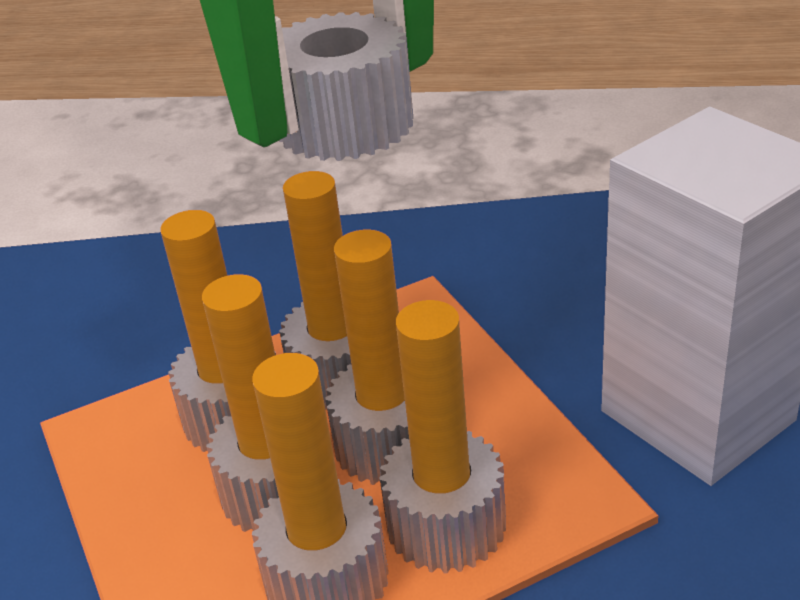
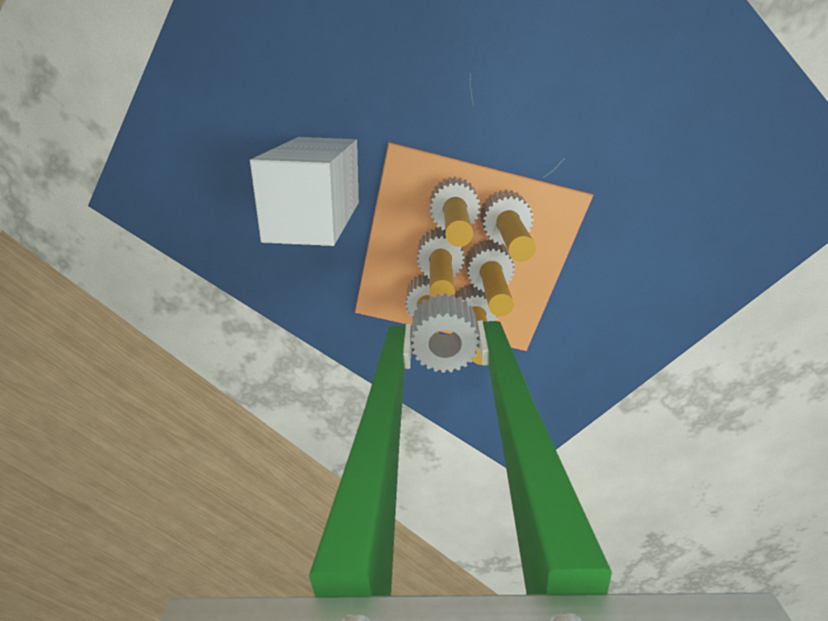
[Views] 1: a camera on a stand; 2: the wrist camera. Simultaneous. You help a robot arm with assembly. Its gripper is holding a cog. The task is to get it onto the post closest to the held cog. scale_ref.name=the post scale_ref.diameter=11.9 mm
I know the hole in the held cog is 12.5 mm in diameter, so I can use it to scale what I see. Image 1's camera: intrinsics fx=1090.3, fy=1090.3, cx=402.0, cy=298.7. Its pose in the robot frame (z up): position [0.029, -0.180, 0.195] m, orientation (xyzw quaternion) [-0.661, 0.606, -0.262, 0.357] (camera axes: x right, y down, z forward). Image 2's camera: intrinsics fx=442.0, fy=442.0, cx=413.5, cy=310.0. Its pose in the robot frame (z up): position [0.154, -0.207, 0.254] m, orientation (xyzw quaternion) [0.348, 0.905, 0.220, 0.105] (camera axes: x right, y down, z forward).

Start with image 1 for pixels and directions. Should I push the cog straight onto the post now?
Yes. It's lined up and straight, so slide it straight on.
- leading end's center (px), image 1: (345, 125)
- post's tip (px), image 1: (362, 245)
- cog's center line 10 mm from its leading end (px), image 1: (339, 77)
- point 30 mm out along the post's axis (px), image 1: (345, 116)
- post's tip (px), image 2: (442, 291)
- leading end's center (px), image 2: (443, 321)
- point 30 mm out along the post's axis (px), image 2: (443, 323)
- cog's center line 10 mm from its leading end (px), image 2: (444, 334)
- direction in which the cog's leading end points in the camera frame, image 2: [0.03, -0.47, 0.88]
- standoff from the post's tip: 28.1 mm
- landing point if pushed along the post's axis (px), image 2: (442, 291)
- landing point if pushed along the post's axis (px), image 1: (361, 246)
